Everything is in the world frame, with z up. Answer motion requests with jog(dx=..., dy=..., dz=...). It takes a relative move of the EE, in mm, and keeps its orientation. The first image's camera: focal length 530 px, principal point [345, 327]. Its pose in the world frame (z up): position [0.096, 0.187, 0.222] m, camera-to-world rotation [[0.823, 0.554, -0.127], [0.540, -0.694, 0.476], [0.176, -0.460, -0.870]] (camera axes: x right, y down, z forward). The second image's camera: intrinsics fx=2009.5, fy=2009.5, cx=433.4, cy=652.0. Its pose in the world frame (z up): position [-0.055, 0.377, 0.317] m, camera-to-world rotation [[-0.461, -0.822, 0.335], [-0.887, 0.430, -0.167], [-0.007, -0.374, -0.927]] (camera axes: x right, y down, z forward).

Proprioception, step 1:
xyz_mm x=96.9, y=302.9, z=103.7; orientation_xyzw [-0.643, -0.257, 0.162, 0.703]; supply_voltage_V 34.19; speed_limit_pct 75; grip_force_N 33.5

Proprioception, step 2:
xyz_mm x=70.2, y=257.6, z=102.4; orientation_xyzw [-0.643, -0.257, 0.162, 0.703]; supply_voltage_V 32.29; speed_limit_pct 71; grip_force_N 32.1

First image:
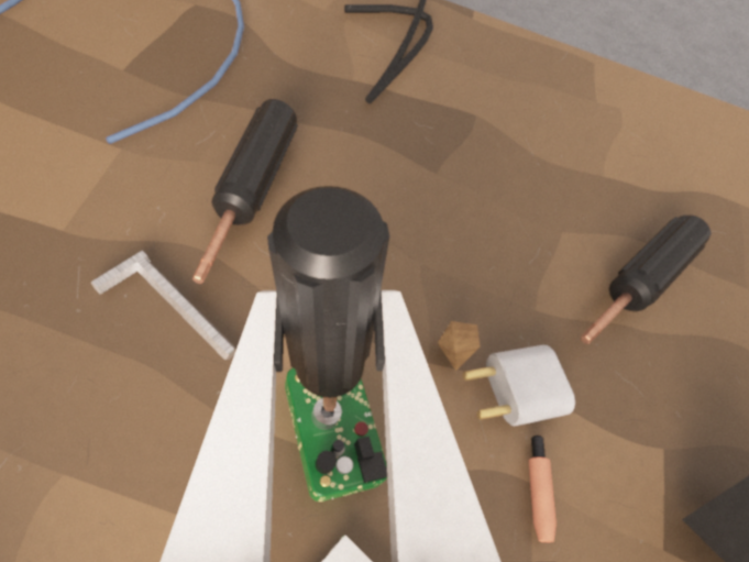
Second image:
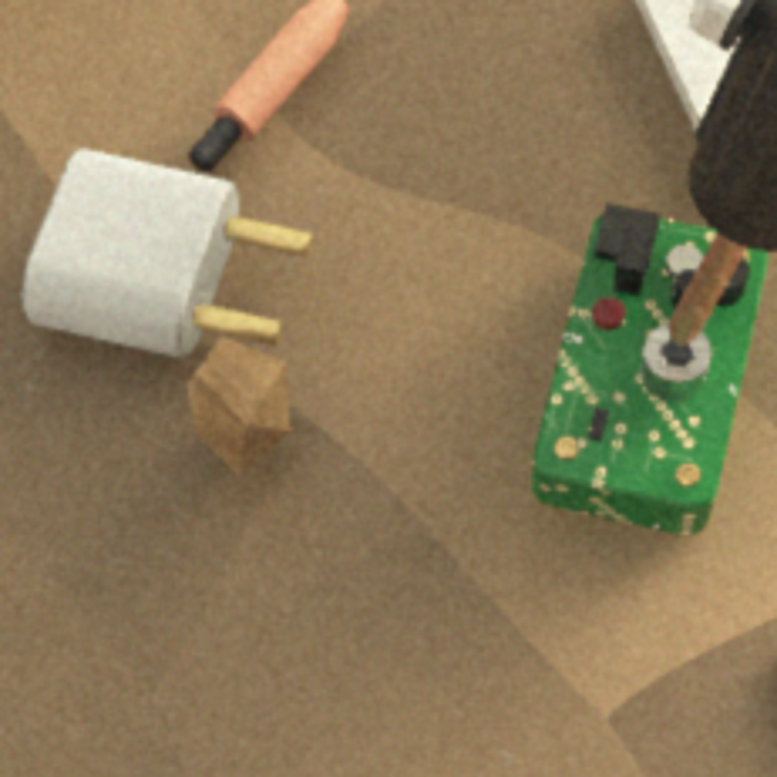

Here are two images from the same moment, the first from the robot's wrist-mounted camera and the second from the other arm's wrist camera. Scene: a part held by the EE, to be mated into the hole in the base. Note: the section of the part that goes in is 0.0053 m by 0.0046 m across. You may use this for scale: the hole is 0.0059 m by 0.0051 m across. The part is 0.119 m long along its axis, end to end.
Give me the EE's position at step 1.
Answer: x=96.9, y=302.9, z=103.7
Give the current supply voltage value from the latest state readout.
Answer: 32.29 V
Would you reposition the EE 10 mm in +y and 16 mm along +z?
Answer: jog(dx=0.0, dy=10.0, dz=16.0)
